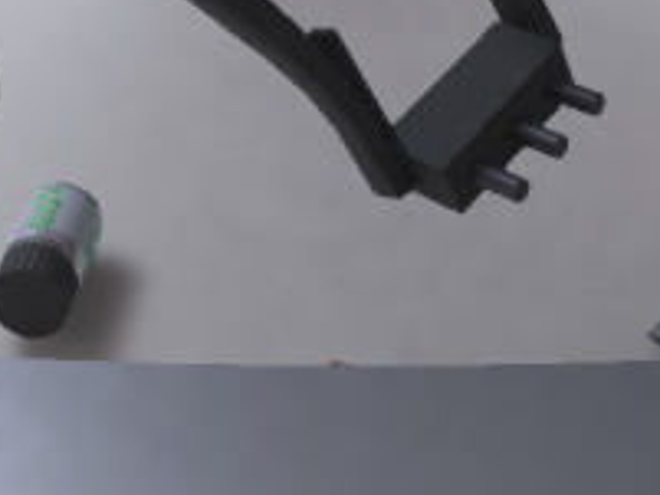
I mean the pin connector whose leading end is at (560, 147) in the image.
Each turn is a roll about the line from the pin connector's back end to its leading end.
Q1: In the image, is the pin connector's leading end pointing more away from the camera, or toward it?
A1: Toward
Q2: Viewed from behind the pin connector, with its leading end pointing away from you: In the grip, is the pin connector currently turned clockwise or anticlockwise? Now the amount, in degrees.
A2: Clockwise, 5°
